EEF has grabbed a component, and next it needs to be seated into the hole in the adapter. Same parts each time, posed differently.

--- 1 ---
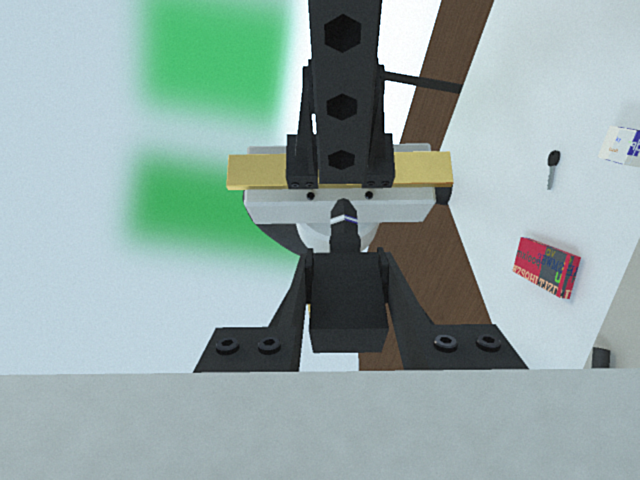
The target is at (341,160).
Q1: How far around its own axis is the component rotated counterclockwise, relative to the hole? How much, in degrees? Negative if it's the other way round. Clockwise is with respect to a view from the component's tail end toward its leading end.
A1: 0
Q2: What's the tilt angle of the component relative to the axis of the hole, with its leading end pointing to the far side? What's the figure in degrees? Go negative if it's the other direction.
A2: 0
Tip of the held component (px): (343,201)

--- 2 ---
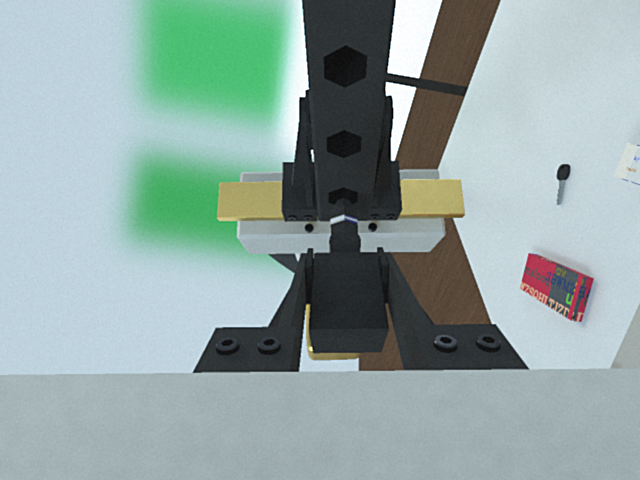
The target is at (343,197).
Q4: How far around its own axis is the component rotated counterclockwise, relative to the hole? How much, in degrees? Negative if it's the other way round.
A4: 0
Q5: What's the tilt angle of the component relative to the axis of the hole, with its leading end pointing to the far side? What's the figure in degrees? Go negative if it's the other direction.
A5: 0
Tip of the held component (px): (343,201)

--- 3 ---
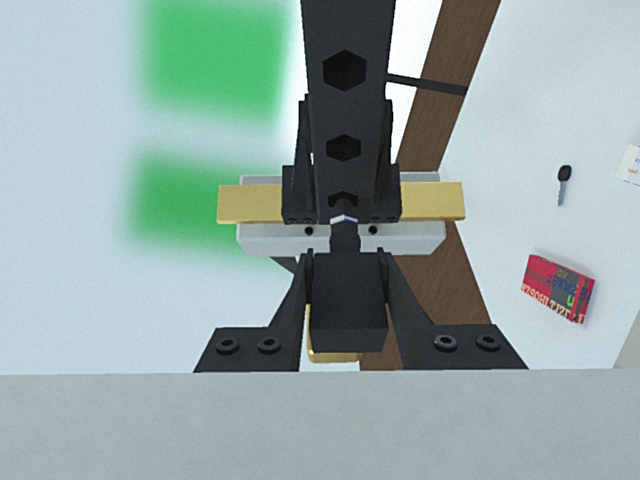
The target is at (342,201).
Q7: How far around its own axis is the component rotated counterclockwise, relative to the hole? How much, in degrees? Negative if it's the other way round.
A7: 0
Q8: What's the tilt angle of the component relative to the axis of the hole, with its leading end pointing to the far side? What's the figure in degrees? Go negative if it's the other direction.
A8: 0
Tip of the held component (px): (343,201)

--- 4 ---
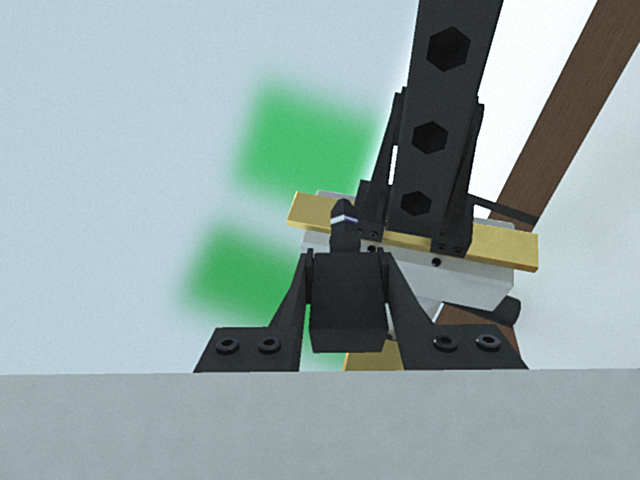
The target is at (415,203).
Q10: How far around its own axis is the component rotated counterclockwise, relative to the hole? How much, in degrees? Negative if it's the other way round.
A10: 0
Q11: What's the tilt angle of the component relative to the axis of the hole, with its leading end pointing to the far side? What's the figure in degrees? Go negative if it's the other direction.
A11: -13
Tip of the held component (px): (343,201)

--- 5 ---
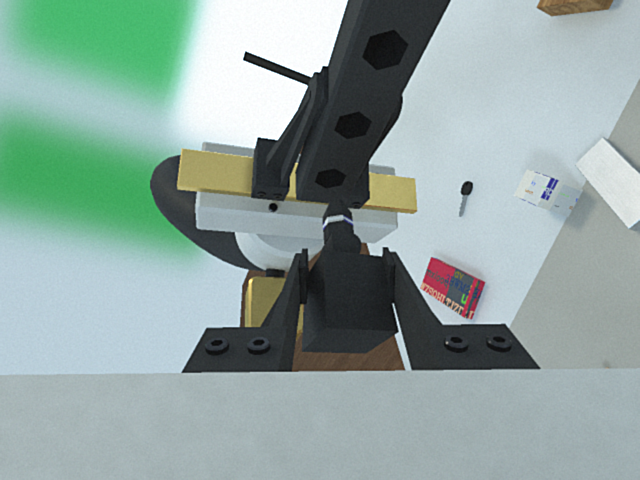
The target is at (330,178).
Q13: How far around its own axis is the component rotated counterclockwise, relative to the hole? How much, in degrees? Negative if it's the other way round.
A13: -4
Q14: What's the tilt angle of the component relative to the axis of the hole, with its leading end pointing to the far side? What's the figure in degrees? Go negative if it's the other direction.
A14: 0
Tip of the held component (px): (335,201)

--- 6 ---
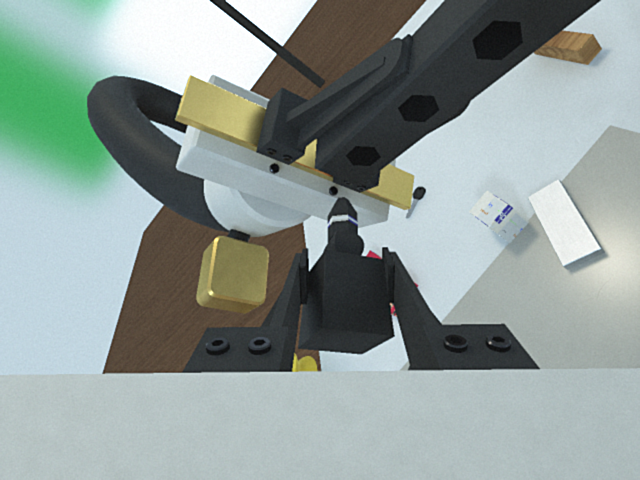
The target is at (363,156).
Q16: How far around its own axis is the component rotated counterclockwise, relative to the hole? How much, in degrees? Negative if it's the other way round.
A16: 13
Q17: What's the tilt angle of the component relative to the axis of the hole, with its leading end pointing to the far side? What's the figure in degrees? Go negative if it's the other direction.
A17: 2
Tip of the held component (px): (342,200)

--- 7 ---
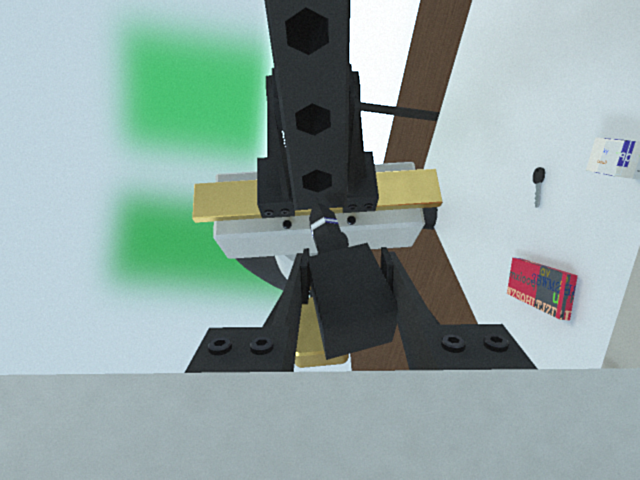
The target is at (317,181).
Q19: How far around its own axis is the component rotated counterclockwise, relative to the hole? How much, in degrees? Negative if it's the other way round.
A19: 0
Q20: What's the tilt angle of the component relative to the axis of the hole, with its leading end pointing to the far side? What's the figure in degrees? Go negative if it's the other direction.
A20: 0
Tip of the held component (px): (317,207)

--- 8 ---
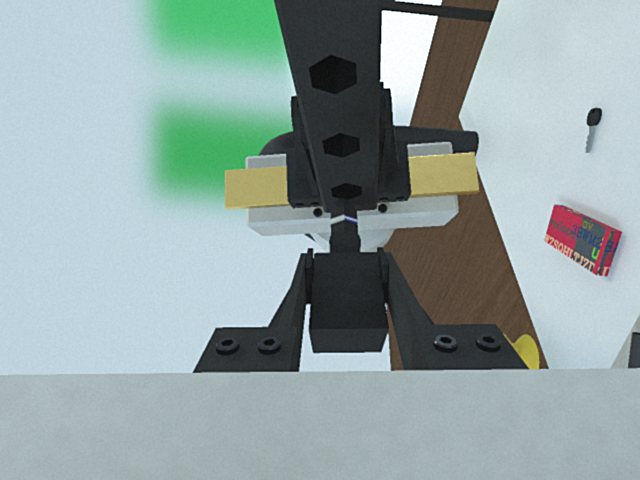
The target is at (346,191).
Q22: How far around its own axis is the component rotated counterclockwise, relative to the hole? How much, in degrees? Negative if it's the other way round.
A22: -4
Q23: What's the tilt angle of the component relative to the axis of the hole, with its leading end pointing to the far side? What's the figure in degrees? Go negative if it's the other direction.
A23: 8
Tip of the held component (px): (343,201)
